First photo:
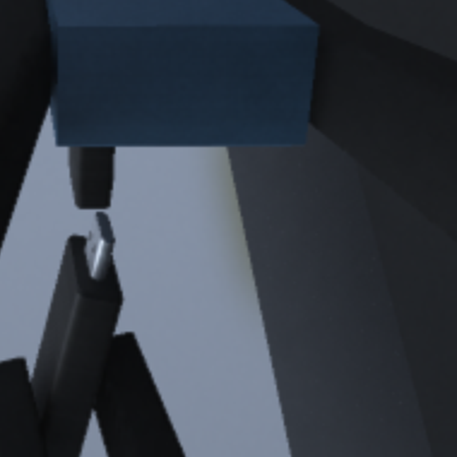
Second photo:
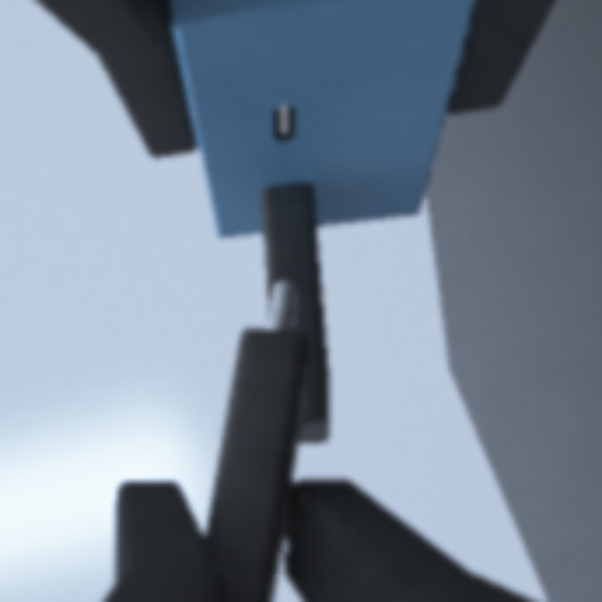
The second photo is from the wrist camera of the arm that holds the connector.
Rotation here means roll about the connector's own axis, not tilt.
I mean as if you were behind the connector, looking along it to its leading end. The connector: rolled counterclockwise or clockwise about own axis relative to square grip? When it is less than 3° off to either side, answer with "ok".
Counterclockwise

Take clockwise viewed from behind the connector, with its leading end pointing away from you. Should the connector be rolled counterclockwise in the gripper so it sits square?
No
